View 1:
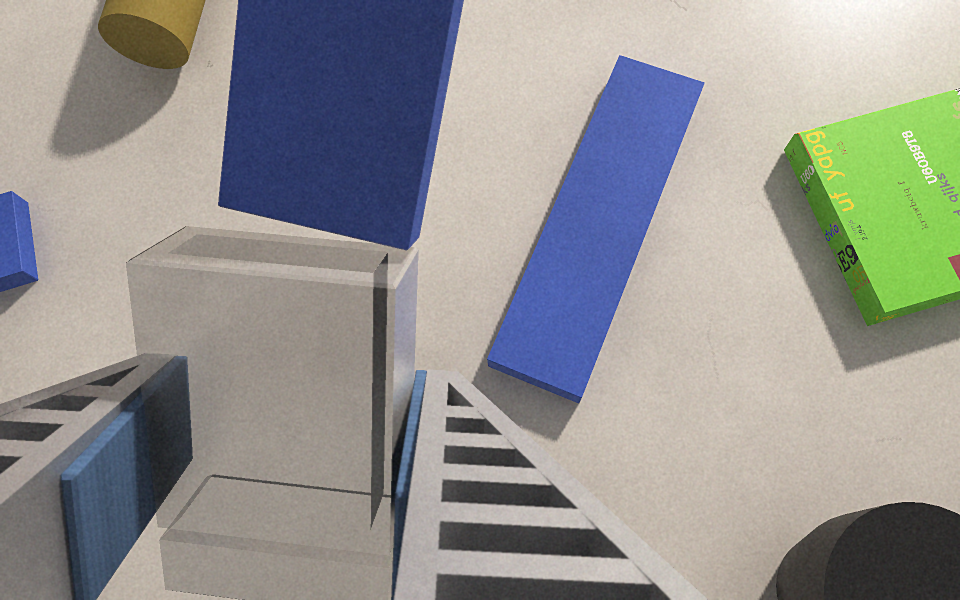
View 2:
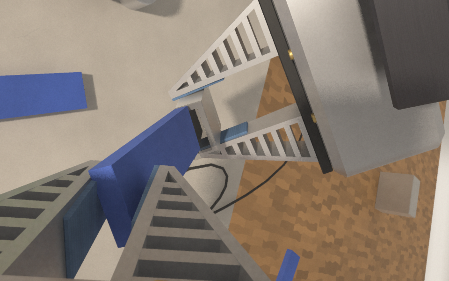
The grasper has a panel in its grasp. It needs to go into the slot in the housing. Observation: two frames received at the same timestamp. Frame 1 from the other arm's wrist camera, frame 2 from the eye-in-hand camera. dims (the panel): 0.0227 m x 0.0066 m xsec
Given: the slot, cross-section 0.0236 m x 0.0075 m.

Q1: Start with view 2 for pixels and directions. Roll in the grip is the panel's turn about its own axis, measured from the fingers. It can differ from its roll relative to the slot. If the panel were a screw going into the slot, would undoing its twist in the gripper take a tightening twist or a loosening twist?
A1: It would take a tightening twist of 21 degrees.

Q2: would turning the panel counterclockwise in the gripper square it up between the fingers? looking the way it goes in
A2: no

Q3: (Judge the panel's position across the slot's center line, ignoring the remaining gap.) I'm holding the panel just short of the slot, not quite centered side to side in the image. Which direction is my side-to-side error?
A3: Leftward.

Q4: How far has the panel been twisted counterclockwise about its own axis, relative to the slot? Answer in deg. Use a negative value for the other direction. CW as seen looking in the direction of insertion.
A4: -1

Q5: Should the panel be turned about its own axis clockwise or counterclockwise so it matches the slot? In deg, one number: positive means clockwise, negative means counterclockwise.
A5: -1

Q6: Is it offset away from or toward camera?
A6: Toward

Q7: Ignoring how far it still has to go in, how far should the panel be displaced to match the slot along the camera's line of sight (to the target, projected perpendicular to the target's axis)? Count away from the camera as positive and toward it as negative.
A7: +1.0 mm

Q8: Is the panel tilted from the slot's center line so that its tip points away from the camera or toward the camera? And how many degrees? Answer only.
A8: Away, 4 degrees
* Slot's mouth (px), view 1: [281, 252]
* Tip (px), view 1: [321, 223]
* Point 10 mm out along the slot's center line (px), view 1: [277, 167]
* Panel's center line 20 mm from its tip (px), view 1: [346, 50]
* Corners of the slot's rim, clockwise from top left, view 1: [167, 253], [197, 234], [388, 252], [373, 273]
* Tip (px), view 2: [187, 129]
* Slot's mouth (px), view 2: [197, 131]
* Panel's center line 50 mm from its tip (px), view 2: [157, 161]
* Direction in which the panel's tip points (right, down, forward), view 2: [0.12, -0.27, 0.96]
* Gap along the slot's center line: 2.8 mm
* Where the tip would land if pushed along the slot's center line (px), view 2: [188, 127]
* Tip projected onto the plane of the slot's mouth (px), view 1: [321, 245]
